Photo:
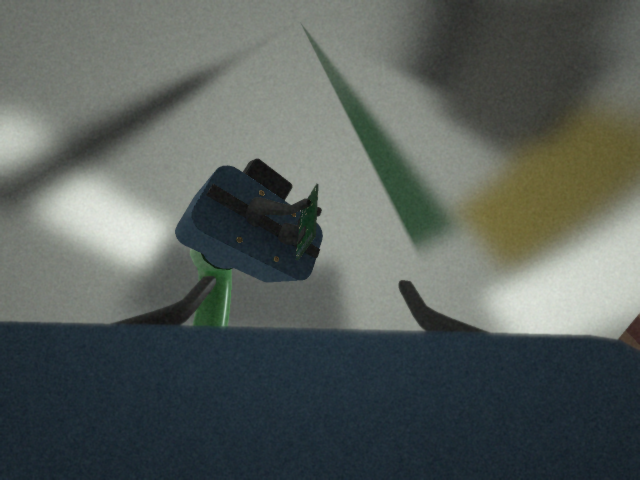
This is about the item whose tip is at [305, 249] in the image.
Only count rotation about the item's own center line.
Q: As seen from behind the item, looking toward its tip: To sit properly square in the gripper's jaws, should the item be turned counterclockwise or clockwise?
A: Counterclockwise
